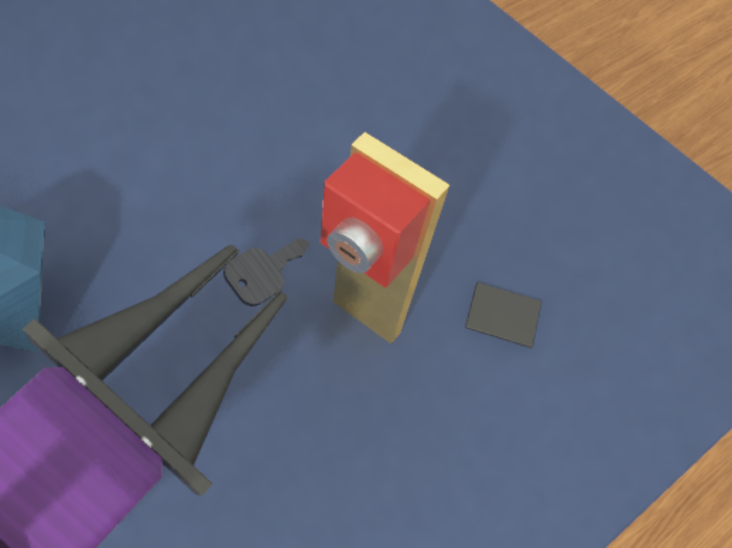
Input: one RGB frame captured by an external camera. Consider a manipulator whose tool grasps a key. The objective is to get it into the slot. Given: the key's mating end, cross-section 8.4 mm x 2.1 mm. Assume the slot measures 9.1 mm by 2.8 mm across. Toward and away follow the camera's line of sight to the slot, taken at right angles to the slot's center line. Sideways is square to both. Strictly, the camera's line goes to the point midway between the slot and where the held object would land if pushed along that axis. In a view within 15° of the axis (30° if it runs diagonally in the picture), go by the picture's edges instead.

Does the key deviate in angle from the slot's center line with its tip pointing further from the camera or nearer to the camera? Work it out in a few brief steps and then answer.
Tip at (307, 243)
30 mm back along its center line: (258, 273)
If it were straight, that would be at (265, 285)
The difference has a component of 2.3 px nearer to the camera
At about 0.82 px/mm, that's 2.3 / 0.82 = 2.8 mm
Its tail end leans asin(2.8 / 30) = 5° that way, so its tip points further from the camera
Answer: Further

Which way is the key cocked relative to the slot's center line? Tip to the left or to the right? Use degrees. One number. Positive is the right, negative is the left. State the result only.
11

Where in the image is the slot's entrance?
(347, 253)

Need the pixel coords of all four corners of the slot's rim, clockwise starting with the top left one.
(340, 246), (355, 256), (355, 260), (339, 249)

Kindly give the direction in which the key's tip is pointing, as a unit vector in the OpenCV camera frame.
[0.72, -0.51, 0.47]

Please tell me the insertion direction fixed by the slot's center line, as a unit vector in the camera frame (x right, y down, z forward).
[0.63, -0.68, 0.39]

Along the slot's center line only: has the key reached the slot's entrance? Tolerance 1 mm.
No

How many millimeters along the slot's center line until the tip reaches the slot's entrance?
8.2 mm

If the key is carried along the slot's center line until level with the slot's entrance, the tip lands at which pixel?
(318, 232)

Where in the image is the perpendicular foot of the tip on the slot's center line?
(336, 264)
